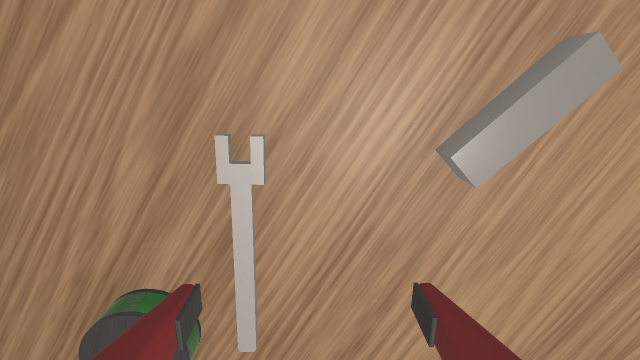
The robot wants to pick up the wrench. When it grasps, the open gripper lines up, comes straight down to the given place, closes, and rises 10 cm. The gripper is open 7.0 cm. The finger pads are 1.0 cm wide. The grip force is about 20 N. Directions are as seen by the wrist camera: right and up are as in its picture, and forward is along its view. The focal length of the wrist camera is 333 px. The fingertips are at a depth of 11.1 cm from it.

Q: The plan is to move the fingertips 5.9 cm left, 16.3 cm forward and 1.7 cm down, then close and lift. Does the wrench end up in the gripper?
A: Yes.
